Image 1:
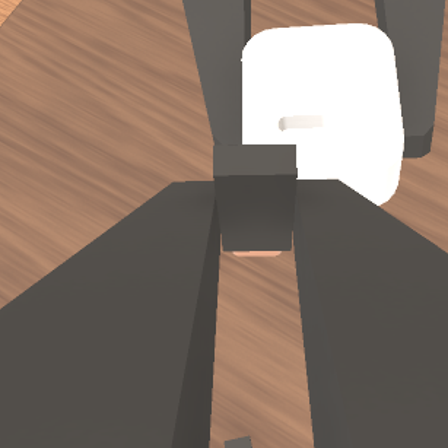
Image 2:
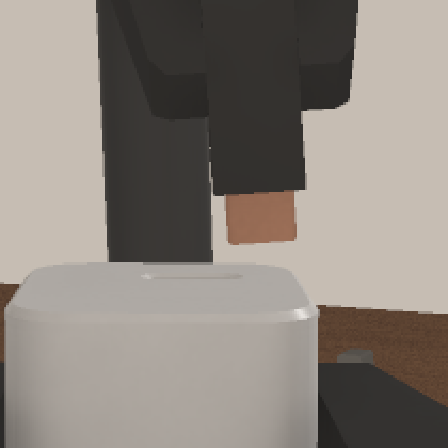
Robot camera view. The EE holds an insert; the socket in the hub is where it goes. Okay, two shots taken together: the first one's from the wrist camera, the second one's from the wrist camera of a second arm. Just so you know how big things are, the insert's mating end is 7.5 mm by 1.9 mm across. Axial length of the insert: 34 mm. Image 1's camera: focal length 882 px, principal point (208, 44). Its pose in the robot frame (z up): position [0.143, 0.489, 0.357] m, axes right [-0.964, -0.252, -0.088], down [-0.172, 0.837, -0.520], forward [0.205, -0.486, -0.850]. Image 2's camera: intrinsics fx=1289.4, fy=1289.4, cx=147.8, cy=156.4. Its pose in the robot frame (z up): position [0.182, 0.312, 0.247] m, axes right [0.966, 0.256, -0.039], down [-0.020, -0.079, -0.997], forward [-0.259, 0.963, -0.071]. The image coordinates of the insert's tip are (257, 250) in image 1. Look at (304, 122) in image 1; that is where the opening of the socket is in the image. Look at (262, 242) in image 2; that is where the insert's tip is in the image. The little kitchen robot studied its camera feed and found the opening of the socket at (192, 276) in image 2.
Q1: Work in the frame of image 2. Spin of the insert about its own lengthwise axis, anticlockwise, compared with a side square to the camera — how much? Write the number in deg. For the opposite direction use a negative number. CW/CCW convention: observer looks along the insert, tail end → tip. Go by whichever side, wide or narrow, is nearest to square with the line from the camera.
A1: 4
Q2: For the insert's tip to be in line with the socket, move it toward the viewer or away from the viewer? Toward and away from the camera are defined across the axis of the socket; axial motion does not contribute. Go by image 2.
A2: toward
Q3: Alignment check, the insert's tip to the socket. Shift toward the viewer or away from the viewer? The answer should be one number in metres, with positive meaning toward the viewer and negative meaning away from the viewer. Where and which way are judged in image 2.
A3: 0.0215
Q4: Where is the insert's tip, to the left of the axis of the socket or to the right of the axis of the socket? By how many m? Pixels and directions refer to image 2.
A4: right, 0.0069 m
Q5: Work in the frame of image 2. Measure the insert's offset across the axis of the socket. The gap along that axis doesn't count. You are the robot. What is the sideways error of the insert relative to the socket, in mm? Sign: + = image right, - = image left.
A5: +6.9 mm
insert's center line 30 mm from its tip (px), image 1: (255, 172)
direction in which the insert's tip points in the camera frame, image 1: [0.05, 0.51, 0.86]
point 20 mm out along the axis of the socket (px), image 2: (192, 57)
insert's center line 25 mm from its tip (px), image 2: (246, 9)
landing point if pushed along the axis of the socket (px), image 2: (262, 245)
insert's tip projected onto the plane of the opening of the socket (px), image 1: (257, 250)
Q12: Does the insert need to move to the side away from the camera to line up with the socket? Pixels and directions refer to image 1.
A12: Yes
